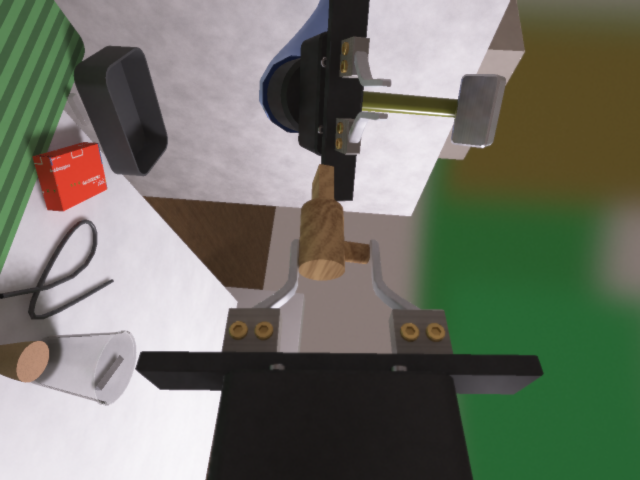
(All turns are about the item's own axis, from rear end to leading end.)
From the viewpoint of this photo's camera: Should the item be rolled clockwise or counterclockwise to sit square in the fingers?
Counterclockwise
